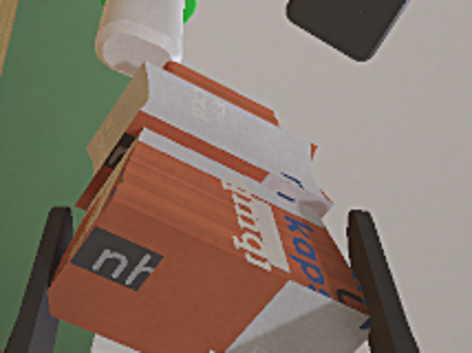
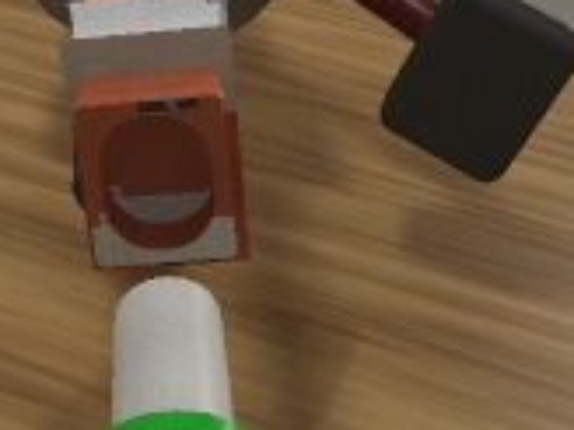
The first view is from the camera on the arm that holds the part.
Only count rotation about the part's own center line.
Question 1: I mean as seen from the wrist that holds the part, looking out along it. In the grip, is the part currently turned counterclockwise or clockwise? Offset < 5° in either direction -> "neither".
Clockwise
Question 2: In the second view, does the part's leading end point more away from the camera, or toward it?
Toward
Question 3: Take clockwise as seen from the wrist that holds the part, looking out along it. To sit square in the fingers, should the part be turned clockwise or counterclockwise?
Counterclockwise
